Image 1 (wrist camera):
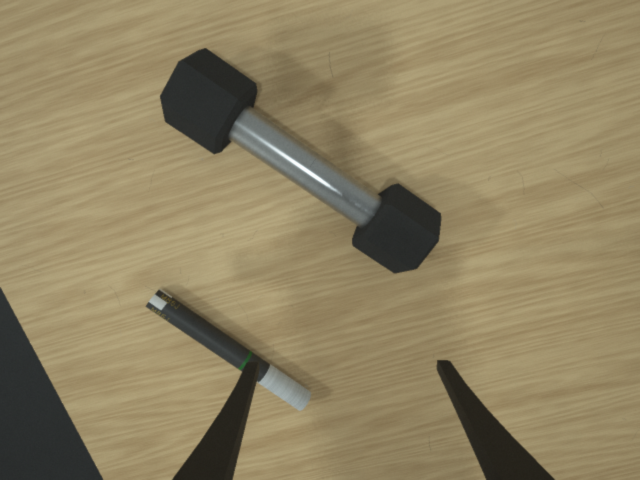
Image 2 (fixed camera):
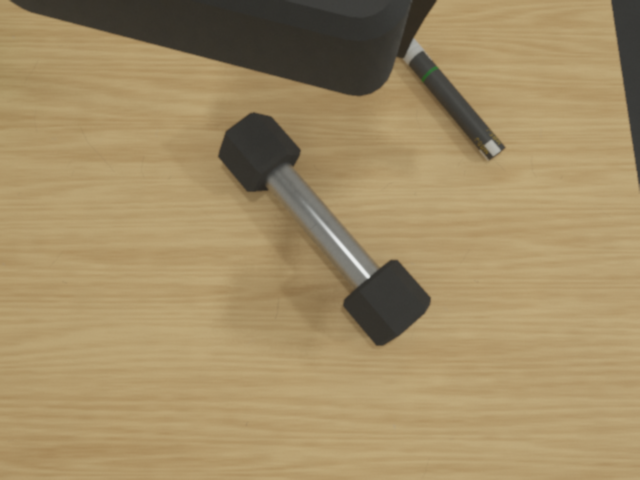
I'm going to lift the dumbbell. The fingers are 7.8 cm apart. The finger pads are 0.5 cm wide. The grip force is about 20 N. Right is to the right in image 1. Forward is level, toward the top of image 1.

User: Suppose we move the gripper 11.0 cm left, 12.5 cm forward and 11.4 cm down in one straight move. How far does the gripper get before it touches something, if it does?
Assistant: About 15.7 cm
